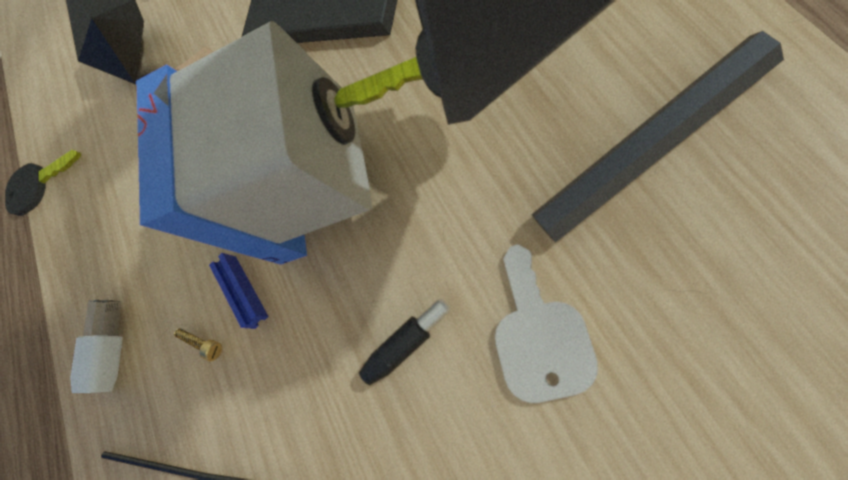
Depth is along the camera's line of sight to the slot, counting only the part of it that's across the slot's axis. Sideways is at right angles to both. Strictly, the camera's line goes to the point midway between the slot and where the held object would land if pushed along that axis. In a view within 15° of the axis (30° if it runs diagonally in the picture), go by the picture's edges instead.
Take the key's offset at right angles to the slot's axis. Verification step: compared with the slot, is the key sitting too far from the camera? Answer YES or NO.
NO
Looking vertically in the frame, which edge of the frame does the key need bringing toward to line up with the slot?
The bottom edge
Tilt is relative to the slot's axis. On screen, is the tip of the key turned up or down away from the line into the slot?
up
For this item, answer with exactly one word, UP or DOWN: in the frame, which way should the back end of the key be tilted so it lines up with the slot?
UP
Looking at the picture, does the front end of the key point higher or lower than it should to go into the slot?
higher
